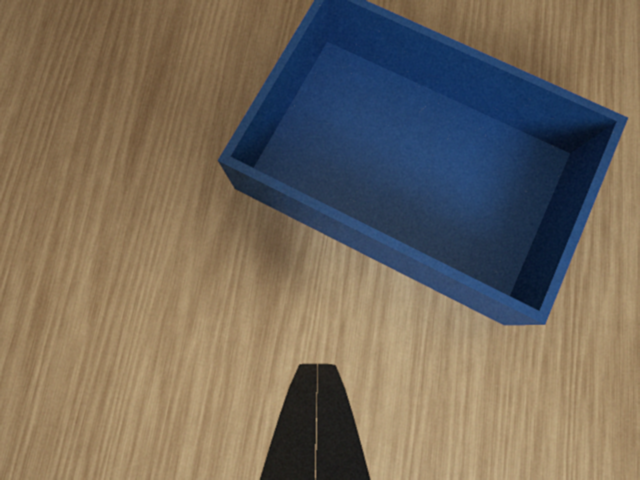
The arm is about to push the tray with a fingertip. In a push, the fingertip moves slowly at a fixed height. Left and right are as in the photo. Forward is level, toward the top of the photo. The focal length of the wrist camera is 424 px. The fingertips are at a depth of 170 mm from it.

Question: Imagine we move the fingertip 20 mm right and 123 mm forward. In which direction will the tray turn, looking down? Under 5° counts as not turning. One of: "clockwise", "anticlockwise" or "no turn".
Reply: clockwise

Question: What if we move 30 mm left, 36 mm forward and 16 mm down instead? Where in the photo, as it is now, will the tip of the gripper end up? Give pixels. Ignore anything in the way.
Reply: (251, 281)

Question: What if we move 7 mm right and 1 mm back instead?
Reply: (335, 371)

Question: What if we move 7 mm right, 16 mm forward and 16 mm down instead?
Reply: (332, 327)

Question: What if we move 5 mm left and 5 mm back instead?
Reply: (305, 380)

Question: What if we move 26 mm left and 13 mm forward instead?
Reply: (253, 334)
